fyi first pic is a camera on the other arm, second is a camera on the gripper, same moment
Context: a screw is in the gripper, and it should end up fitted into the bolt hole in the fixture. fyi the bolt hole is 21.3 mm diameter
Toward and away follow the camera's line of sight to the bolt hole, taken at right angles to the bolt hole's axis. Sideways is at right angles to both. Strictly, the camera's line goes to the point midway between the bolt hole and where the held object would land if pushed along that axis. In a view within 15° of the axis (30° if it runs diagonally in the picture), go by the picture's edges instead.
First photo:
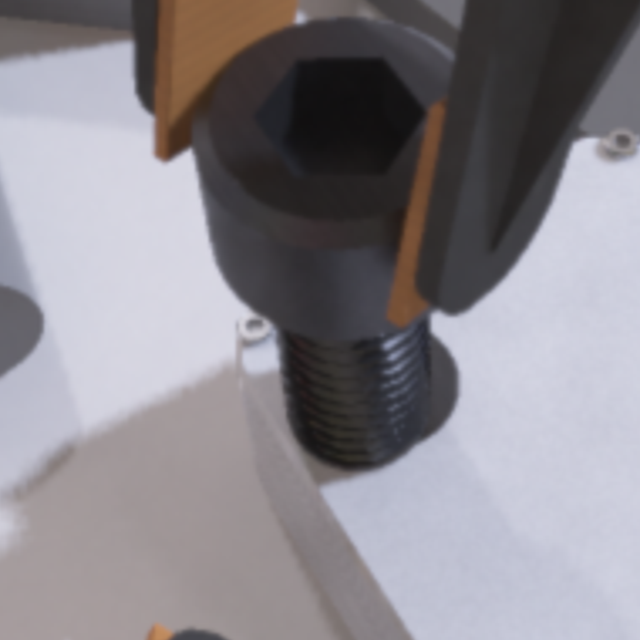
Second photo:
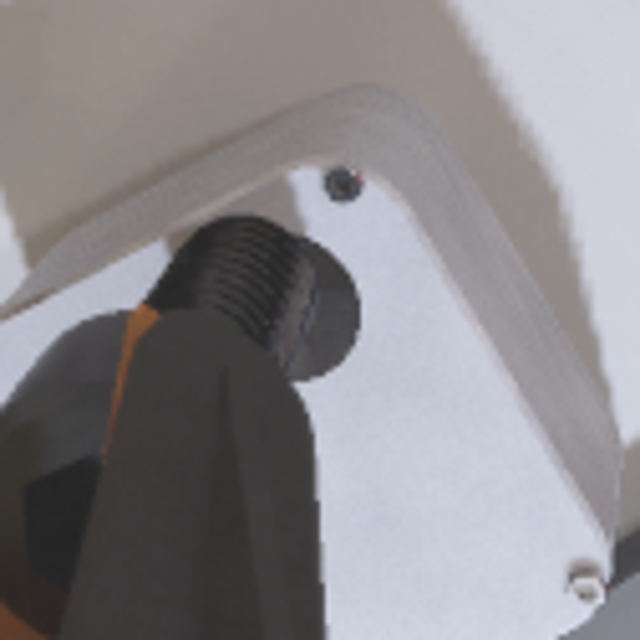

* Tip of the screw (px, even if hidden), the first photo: (357, 410)
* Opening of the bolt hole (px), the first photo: (382, 383)
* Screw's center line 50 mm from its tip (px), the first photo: (344, 186)
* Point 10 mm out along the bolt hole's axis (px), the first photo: (381, 345)
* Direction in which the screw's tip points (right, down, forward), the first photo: [0.04, 0.54, 0.84]
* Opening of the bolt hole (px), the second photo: (281, 307)
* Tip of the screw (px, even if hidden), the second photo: (248, 281)
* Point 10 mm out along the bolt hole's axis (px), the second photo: (264, 341)
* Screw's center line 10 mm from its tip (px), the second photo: (229, 313)
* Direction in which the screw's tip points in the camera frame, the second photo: [0.22, -0.26, 0.94]
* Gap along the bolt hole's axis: 0.1 mm
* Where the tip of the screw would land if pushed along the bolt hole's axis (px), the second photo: (248, 281)
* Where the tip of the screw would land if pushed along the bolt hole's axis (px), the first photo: (357, 411)
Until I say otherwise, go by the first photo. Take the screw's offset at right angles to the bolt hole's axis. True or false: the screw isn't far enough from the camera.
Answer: True
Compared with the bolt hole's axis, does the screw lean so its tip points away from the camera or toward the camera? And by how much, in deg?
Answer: 0°
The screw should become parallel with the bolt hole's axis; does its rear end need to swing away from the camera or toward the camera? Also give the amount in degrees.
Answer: 0°
